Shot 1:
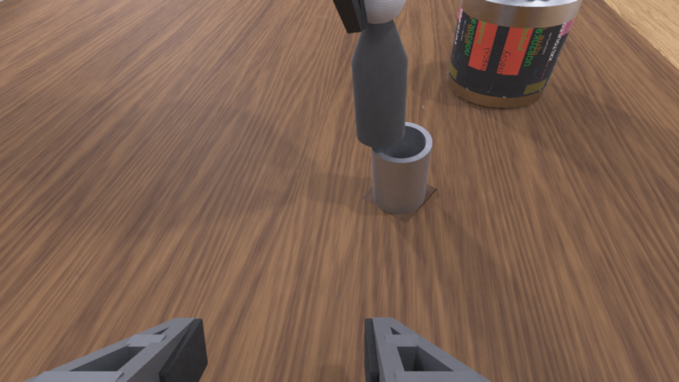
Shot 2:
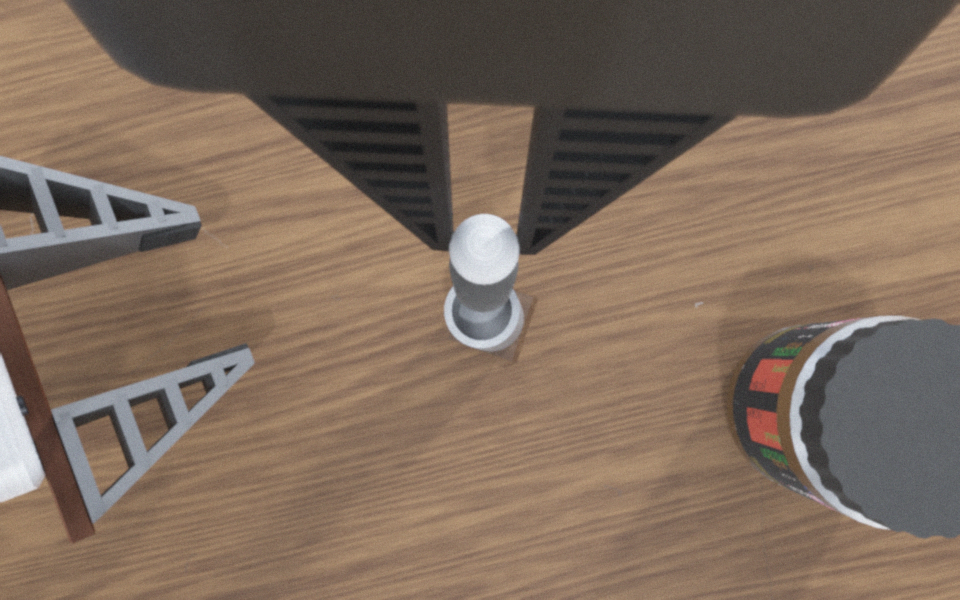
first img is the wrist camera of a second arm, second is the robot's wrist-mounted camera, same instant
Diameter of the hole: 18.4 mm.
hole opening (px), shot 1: [401, 141]
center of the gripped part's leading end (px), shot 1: [380, 134]
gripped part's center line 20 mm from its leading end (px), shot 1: [379, 85]
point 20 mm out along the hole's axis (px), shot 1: [403, 95]
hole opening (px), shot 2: [481, 310]
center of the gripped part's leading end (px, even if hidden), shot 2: [483, 282]
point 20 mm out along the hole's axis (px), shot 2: [474, 303]
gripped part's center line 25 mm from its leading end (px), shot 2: [483, 267]
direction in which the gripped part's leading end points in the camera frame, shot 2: [0.00, 0.14, 0.99]
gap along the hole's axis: 1.0 mm
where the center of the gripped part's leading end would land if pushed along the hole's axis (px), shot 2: [483, 283]
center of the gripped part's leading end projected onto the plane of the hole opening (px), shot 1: [380, 136]
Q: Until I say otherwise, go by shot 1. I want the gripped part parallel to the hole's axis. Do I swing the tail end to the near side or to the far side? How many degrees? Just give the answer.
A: near side, 6°
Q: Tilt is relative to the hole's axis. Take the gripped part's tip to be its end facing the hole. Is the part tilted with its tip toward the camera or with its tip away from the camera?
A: It's tilted 6° with its tip toward the camera.
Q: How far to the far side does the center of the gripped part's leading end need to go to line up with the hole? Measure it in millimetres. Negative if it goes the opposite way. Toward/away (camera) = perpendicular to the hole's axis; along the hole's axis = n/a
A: -2.7
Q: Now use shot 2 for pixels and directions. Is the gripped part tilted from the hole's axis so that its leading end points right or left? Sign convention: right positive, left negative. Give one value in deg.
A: -6
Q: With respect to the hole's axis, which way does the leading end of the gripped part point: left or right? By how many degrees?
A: left, 6°
